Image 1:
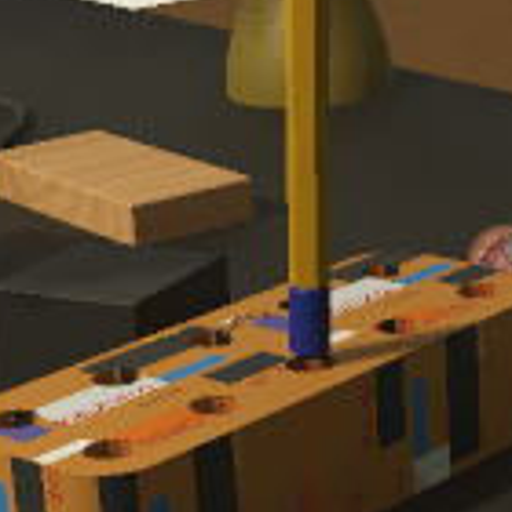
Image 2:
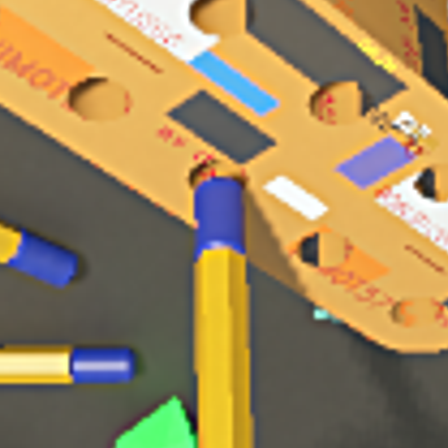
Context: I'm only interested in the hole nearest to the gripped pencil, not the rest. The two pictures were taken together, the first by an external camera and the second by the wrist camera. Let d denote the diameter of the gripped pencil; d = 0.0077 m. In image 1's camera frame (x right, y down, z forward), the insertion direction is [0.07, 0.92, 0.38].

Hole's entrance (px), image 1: (311, 363)
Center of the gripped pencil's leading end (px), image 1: (310, 355)
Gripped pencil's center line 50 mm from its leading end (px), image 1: (307, 86)
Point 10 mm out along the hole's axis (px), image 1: (308, 312)
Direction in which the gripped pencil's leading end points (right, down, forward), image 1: [0.02, 0.93, 0.36]
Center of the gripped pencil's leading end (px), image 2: (219, 187)
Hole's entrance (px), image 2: (218, 179)
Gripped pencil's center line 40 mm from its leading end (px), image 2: (224, 413)
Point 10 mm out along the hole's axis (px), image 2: (218, 229)
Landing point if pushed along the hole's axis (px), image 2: (219, 179)
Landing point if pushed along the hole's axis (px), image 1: (311, 363)
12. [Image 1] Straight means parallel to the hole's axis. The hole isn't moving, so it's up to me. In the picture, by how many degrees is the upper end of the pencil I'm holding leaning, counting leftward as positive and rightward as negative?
-2.7°
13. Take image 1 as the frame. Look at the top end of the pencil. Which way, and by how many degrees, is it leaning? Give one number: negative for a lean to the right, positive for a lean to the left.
-2.7°
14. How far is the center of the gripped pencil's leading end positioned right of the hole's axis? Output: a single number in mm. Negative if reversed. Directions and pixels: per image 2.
0
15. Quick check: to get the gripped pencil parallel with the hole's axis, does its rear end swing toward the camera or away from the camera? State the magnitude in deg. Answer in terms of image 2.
Toward, 2.8 degrees
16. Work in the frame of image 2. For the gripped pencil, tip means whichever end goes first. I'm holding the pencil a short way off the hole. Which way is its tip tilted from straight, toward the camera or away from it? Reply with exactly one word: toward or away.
toward
